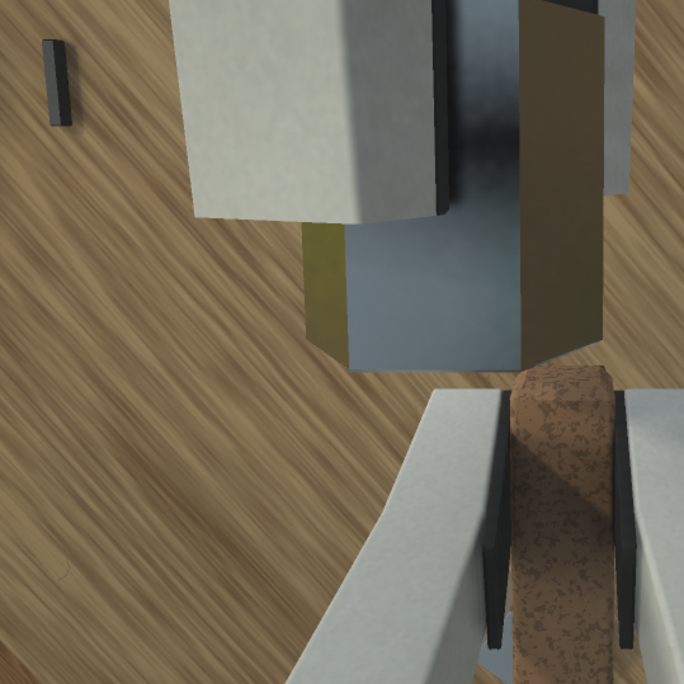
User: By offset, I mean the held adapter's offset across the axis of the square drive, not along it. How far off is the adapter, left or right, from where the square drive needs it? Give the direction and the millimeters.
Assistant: 11 mm left
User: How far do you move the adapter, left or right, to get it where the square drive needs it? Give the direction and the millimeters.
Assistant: 11 mm right
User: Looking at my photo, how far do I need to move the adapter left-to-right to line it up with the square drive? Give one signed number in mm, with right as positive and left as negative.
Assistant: +11 mm
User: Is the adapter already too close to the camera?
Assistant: Yes
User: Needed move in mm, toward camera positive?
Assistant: -30 mm
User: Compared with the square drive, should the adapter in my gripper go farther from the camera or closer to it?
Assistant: It should go farther from the camera.
